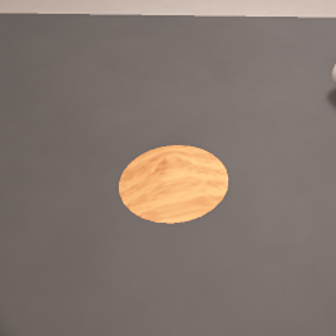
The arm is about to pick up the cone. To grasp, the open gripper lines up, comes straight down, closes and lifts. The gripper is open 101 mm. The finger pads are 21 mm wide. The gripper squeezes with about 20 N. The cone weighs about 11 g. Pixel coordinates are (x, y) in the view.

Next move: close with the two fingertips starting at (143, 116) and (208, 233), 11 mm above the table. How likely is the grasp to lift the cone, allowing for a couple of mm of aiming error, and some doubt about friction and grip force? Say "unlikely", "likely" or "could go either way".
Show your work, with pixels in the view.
Way in: clear.
The fingers overlap it by 6 mm from their tips.
They meet a corner or a slope.
That's too steep for friction to hold.
Answer: unlikely
